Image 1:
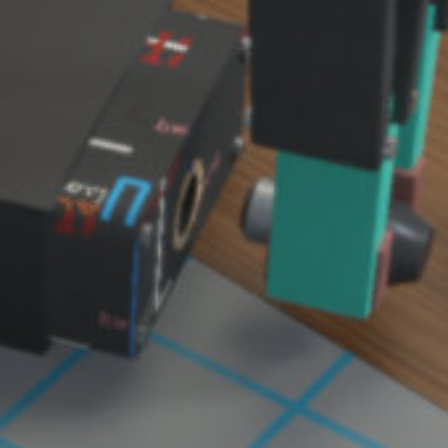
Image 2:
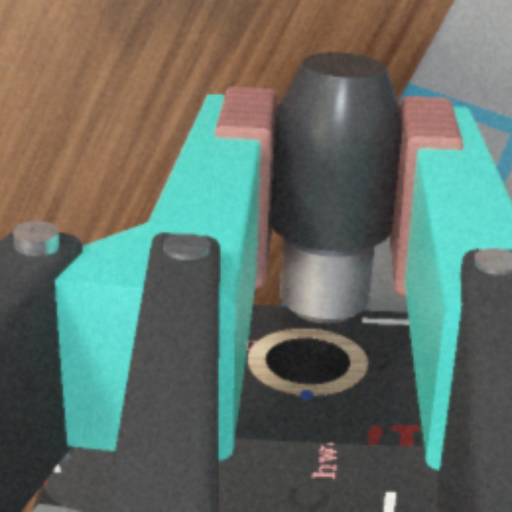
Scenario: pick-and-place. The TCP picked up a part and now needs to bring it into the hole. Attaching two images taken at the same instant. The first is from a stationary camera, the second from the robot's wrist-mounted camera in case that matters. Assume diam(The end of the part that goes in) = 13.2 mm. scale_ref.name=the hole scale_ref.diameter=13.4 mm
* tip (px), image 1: (246,206)
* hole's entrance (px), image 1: (188,204)
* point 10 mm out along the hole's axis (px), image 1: (234,215)
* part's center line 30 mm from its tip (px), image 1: (388,244)
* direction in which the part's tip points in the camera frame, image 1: [-0.93, -0.29, 0.23]
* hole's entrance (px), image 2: (307,360)
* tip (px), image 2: (323,307)
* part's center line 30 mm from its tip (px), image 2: (339,119)
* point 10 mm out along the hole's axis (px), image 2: (310,307)
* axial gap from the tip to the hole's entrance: 12.8 mm
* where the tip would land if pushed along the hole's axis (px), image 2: (319,377)
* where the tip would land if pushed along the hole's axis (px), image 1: (186,192)
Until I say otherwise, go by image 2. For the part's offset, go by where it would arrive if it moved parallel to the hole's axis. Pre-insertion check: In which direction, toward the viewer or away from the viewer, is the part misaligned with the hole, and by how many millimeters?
Toward the viewer, 4.4 mm
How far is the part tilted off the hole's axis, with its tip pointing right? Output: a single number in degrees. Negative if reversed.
-1
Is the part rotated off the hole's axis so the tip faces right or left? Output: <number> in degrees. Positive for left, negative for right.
1
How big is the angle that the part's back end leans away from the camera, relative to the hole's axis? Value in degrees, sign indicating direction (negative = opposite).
1
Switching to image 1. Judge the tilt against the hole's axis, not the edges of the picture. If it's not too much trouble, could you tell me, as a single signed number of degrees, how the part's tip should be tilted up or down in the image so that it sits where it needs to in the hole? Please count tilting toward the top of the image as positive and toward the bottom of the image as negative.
-2°
